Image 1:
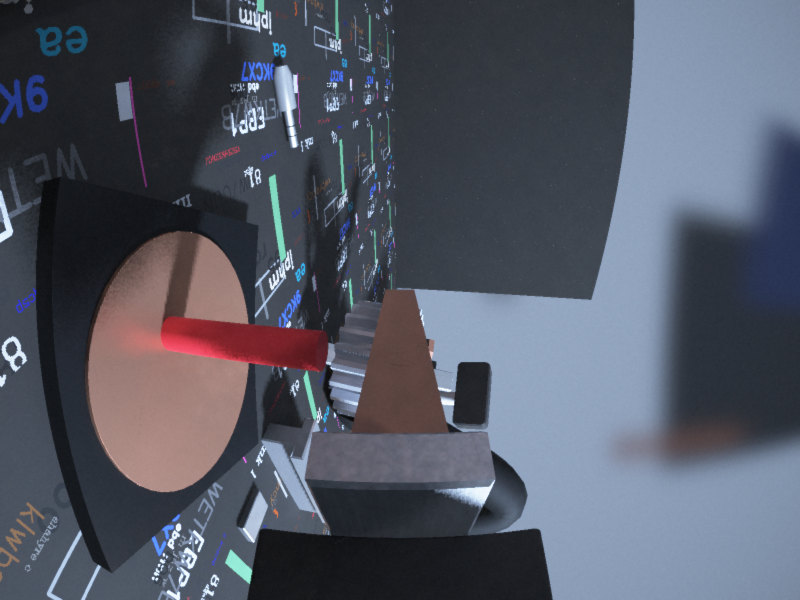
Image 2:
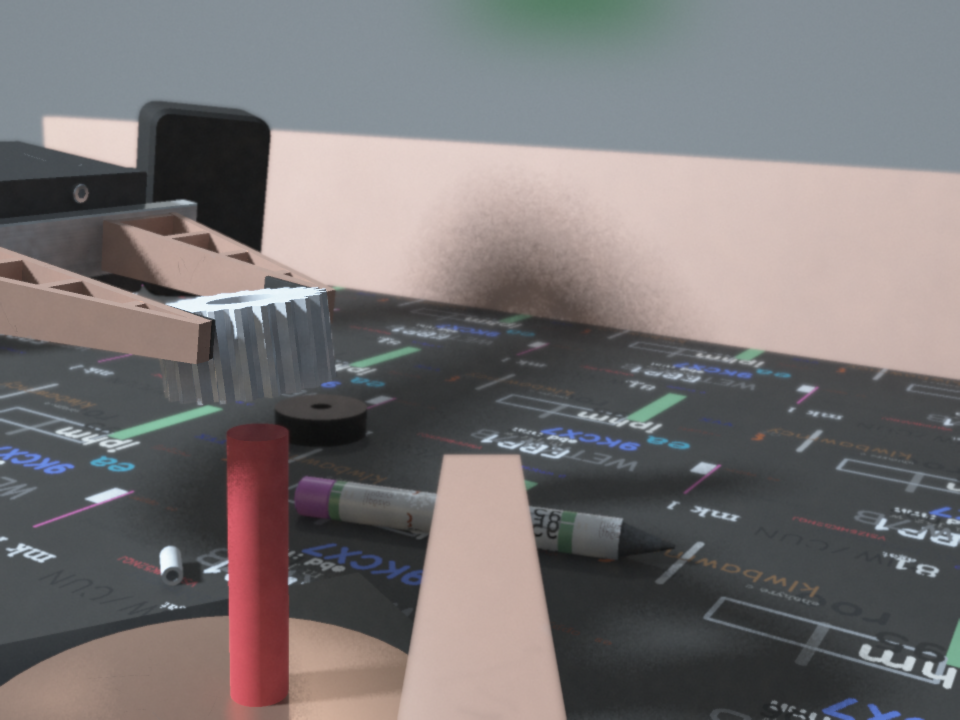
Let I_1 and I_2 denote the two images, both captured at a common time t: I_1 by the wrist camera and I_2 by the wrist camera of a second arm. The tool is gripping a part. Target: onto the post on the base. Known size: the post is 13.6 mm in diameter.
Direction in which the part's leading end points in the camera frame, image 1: [-0.97, -0.15, 0.21]
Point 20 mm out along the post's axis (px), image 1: (381, 356)
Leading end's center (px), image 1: (352, 357)

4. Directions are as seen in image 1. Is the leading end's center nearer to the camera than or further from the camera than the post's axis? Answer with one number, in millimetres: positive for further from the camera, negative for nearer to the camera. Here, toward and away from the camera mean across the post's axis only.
-0.9
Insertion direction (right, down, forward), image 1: [-0.99, -0.06, 0.11]
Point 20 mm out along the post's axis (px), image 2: (257, 345)

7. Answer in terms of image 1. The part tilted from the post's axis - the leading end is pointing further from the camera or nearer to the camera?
Further

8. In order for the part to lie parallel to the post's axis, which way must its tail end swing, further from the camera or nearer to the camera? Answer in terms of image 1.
Further
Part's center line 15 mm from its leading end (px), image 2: (243, 318)
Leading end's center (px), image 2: (252, 384)
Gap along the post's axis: 10.8 mm
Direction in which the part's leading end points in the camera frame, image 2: [0.09, 0.98, 0.19]

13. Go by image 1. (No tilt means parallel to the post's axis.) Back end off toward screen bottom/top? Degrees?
Toward screen bottom, 6°

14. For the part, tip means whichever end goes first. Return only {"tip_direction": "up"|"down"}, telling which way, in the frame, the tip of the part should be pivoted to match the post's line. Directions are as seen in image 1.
{"tip_direction": "down"}
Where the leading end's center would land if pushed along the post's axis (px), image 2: (252, 431)
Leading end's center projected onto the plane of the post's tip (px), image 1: (321, 354)
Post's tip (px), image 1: (322, 351)
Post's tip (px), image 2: (257, 432)
